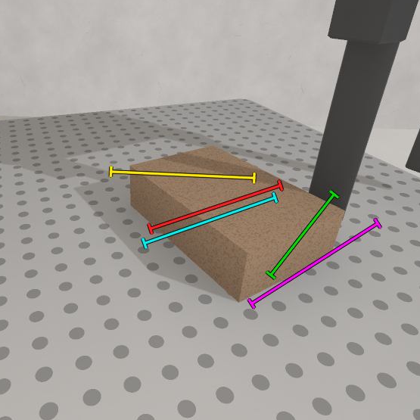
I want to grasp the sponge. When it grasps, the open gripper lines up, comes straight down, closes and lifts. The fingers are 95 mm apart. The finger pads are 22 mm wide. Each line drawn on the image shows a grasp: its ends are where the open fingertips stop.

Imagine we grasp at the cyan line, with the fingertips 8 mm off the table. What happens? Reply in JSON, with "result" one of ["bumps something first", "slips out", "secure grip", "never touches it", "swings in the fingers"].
{"result": "secure grip"}
